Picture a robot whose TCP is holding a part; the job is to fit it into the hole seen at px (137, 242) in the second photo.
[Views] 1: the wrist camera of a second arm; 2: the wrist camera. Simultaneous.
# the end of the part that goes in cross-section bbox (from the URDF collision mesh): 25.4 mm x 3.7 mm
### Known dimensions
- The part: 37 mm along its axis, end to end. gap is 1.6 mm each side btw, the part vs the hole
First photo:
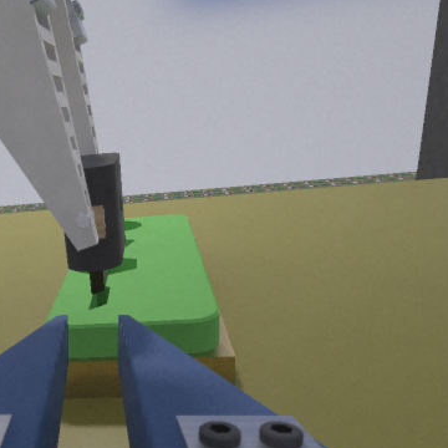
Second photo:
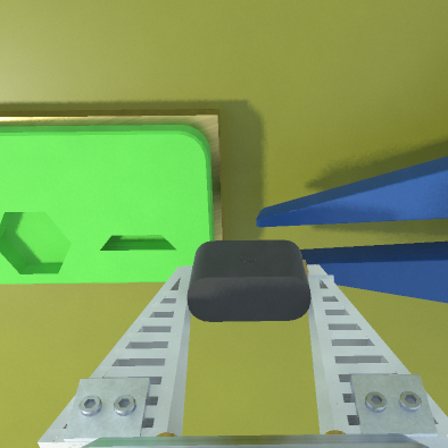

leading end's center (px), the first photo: (101, 281)
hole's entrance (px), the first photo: (100, 295)
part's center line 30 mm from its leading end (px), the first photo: (92, 184)
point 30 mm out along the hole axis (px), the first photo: (93, 223)
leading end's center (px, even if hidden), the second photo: (248, 249)
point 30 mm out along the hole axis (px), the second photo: (121, 276)
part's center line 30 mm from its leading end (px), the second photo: (248, 288)
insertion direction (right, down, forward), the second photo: [-0.01, -0.46, 0.89]
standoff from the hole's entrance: 21 mm
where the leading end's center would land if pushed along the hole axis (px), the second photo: (247, 228)
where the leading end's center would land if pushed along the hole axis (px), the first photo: (106, 341)
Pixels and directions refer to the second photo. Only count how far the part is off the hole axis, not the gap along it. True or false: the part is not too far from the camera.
True
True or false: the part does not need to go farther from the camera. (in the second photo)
False
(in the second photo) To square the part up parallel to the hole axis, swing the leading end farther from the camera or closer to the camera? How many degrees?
0°
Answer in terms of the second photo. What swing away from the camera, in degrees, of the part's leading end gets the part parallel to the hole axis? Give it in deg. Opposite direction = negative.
0
